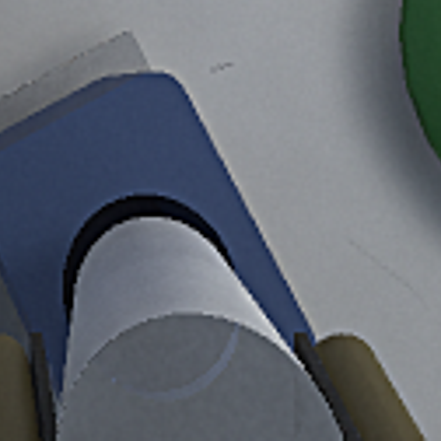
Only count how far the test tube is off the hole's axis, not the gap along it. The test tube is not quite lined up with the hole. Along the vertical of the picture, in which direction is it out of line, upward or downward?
Downward
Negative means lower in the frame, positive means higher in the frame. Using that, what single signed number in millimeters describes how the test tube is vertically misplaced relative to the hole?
-1.6 mm
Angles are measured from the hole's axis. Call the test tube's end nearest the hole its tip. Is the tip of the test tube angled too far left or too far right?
Too far right
